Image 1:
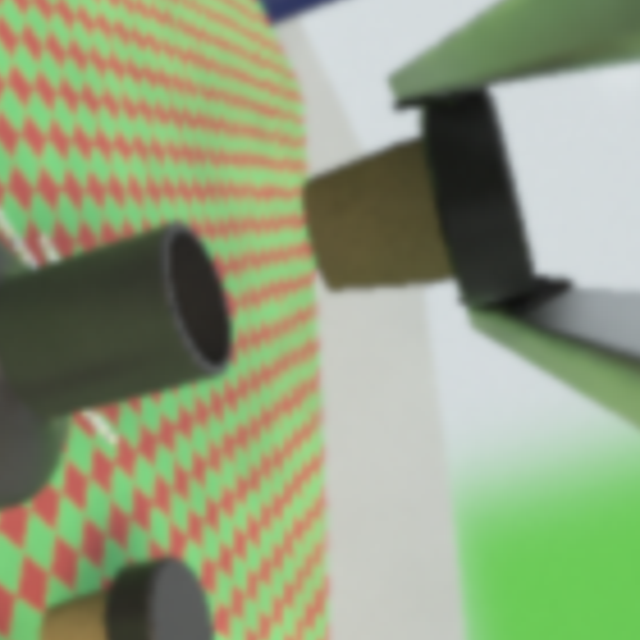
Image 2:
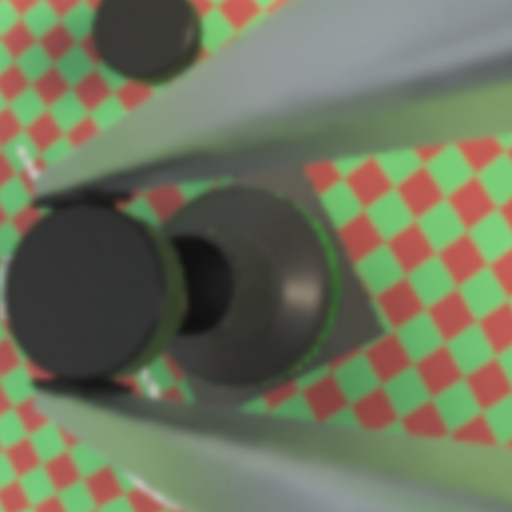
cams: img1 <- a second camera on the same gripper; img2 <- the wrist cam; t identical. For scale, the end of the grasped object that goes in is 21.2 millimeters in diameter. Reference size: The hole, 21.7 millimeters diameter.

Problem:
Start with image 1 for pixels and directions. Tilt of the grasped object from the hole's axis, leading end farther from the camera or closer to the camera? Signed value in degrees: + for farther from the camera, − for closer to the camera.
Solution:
-1
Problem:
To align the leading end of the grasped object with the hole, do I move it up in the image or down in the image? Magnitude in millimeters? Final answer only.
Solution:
3.6 mm down
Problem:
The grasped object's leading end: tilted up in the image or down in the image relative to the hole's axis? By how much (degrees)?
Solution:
5° up
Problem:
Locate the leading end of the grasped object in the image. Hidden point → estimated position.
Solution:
(319, 235)
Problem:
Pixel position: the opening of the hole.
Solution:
(201, 297)
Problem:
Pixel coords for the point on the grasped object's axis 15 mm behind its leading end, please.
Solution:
(418, 212)
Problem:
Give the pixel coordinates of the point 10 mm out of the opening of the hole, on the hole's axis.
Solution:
(261, 279)
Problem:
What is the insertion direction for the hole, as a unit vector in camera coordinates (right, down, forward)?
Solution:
[-0.88, 0.31, 0.37]
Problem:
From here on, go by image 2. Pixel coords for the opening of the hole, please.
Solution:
(185, 285)
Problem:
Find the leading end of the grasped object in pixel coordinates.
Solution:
(144, 303)
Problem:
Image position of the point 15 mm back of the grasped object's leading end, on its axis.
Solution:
(114, 297)
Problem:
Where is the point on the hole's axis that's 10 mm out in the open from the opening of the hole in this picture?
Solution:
(169, 285)
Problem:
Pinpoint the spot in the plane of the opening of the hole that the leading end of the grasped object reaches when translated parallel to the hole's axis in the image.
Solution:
(178, 302)
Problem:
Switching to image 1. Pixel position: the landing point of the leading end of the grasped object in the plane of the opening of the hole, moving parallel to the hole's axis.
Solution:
(196, 274)
